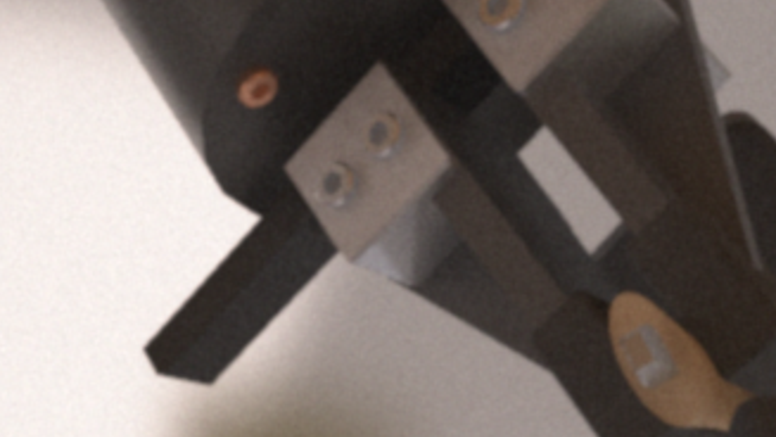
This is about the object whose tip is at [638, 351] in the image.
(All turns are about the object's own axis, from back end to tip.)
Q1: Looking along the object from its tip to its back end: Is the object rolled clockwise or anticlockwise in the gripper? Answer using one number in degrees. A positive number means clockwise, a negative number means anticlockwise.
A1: 9
